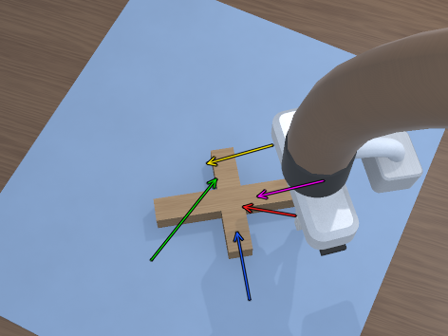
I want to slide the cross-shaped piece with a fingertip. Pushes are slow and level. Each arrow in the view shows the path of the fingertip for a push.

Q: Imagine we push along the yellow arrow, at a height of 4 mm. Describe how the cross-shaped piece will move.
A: It slides, and turns counterclockwise by about 25° (seen from above).
